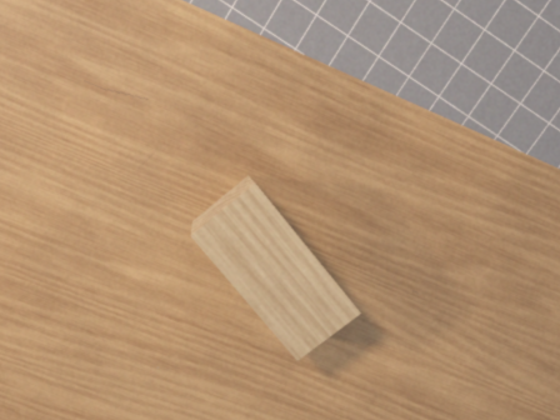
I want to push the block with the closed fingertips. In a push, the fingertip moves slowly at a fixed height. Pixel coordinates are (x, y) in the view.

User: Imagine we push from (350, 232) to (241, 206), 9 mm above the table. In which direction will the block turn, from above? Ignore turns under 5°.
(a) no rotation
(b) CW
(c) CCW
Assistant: c
